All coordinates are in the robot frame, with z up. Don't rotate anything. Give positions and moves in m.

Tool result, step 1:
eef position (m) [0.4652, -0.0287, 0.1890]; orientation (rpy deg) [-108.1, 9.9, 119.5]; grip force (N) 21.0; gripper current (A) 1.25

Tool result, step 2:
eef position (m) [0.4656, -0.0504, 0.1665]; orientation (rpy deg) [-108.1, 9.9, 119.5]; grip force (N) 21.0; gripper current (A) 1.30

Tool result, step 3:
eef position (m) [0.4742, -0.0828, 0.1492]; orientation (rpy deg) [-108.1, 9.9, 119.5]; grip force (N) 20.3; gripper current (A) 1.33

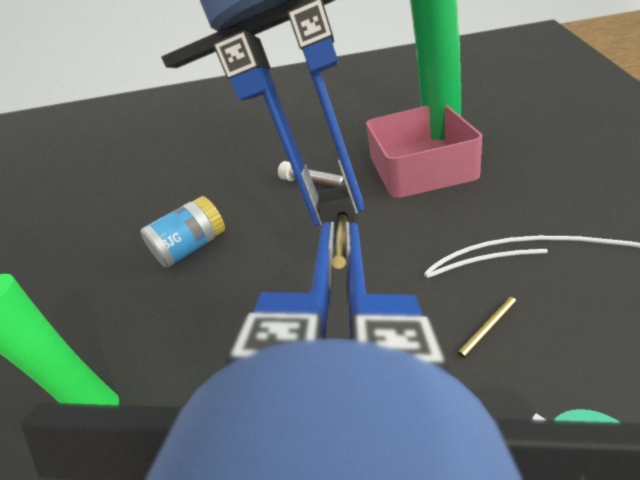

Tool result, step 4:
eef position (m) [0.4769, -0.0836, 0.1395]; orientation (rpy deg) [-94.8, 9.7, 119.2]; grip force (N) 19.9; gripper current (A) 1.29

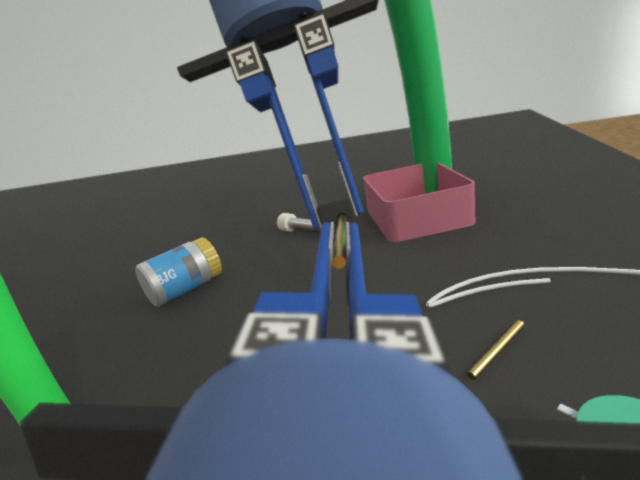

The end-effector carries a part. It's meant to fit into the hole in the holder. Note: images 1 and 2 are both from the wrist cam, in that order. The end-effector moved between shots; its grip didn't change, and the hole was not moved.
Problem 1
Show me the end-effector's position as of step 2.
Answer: [0.4656, -0.0504, 0.1665]
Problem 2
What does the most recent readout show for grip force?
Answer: 19.9 N
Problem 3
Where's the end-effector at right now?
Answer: [0.4769, -0.0836, 0.1395]
